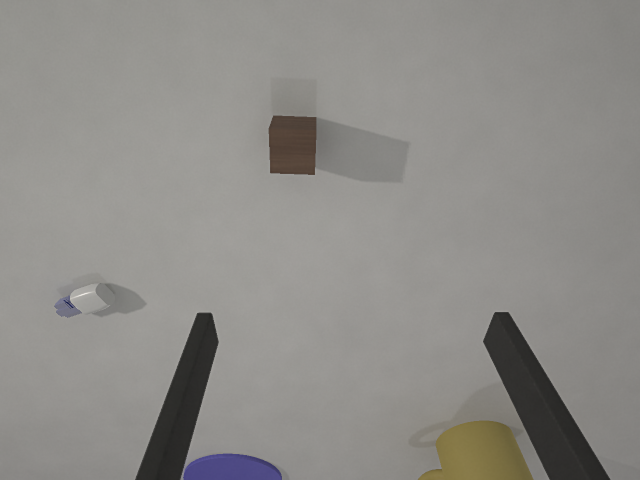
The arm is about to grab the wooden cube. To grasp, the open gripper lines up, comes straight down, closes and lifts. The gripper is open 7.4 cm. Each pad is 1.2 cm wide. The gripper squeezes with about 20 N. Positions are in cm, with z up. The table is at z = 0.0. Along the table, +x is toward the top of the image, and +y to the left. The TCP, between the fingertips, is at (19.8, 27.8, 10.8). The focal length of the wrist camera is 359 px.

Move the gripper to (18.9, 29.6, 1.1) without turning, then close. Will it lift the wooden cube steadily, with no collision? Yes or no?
No
